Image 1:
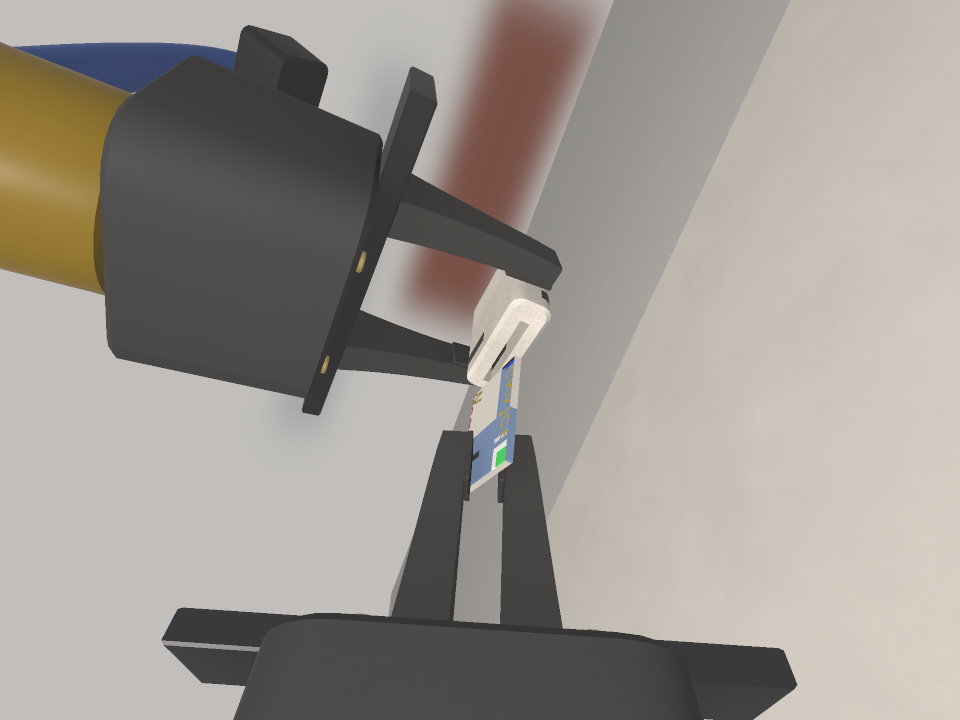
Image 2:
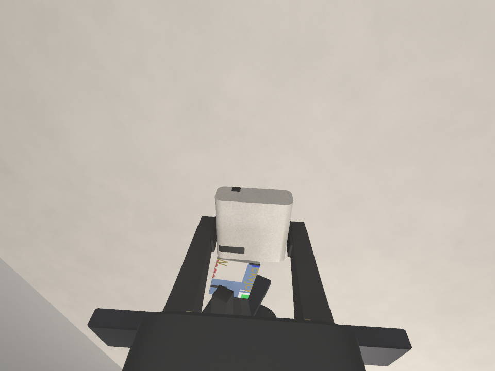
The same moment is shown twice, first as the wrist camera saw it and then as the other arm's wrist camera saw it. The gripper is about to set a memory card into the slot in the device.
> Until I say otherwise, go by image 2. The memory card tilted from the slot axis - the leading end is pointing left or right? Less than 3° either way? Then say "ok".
right
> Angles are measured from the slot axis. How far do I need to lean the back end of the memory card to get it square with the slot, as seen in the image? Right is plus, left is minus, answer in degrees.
11°
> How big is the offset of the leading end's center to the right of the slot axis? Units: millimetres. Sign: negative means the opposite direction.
-5.2
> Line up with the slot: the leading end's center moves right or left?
right
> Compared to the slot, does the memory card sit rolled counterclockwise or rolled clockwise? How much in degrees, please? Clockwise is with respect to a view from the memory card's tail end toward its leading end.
5° clockwise
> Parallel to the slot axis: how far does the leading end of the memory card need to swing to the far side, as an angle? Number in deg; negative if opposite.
1
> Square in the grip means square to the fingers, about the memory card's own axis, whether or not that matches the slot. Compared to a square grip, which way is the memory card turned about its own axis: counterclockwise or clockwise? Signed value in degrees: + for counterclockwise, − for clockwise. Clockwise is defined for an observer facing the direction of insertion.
-27
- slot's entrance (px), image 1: [504, 353]
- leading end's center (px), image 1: [496, 378]
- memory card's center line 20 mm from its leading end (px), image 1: [488, 437]
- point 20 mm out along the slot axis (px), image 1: [504, 401]
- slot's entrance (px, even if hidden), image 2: [249, 252]
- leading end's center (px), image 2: [239, 260]
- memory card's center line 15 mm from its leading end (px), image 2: [233, 277]
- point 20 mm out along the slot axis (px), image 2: [247, 277]
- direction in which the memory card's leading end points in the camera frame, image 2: [0.22, -0.82, -0.52]
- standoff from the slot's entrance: 5.8 mm
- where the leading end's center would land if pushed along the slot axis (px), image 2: [239, 252]
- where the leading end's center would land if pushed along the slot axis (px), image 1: [496, 365]
